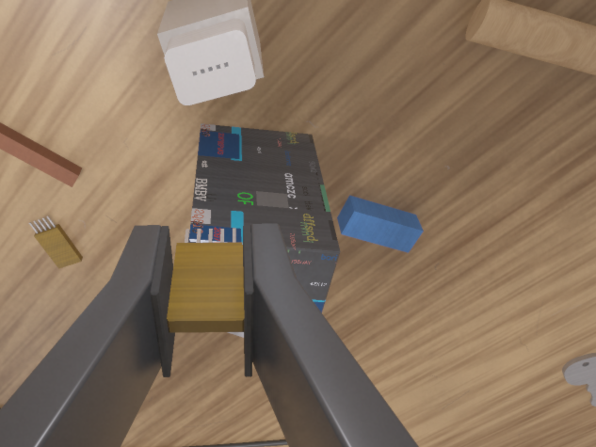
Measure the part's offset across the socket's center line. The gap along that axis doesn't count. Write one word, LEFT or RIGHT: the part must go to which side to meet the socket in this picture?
LEFT
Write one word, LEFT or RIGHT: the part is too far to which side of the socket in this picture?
RIGHT
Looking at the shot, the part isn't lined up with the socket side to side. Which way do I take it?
Left
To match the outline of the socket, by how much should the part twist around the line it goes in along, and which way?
Anticlockwise, 14.2°.
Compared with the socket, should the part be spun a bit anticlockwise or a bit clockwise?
anticlockwise
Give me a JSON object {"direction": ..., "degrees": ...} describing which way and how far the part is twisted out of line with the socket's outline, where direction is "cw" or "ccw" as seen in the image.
{"direction": "cw", "degrees": 14.2}
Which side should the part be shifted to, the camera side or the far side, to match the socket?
The camera side, 8.8 mm.
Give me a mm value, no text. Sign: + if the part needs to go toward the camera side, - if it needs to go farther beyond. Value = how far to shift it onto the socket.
8.8
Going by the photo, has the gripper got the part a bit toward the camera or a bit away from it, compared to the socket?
A bit away from the camera, 8.8 mm.
